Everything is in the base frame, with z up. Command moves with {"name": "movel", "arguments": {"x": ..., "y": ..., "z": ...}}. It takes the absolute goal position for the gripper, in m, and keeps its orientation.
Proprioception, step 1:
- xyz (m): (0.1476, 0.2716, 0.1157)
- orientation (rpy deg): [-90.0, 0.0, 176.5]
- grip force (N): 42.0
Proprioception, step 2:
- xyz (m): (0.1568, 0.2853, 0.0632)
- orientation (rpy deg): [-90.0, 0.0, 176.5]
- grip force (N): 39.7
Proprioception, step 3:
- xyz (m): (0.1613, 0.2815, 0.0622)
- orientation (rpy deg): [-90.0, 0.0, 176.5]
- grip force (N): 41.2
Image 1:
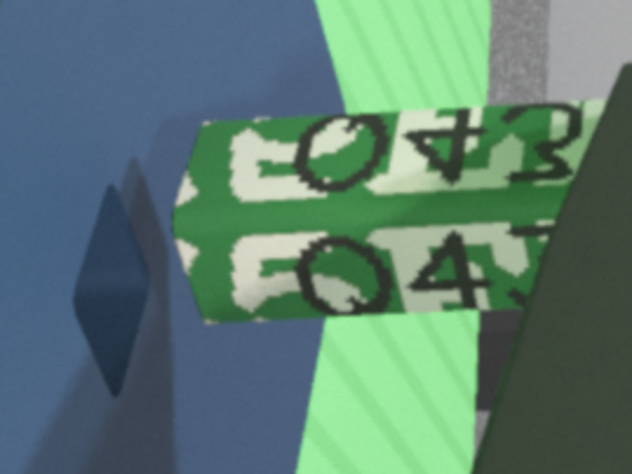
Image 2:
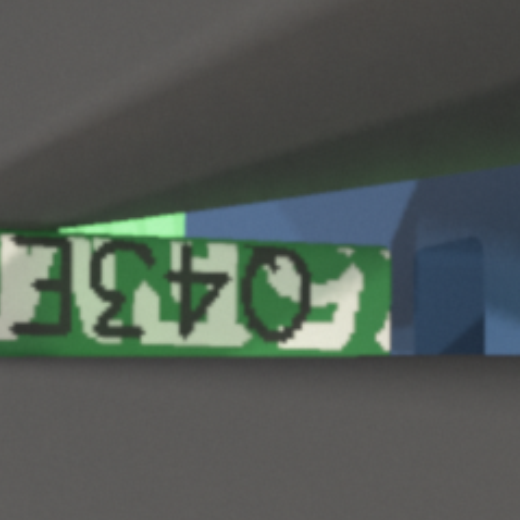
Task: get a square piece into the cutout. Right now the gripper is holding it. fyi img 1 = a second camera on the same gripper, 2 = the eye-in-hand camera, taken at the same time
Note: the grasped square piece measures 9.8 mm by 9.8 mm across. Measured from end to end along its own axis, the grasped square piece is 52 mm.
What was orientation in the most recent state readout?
[-90.0, 0.0, 176.5]
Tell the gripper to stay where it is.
{"name": "movel", "arguments": {"x": 0.1613, "y": 0.2815, "z": 0.0622}}
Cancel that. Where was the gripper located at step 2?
(0.1568, 0.2853, 0.0632)
